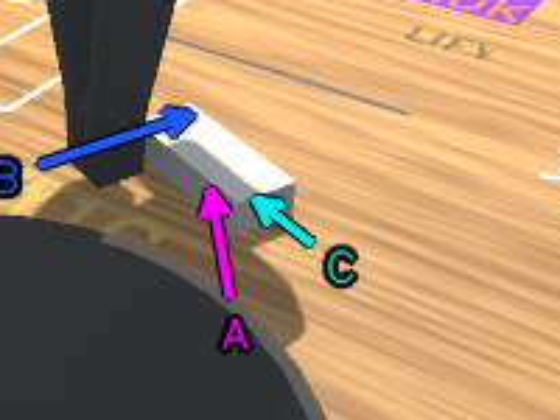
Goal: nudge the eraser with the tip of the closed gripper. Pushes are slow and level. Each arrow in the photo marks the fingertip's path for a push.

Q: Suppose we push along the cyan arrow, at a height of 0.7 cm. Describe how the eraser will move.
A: It slides along with almost no turn.
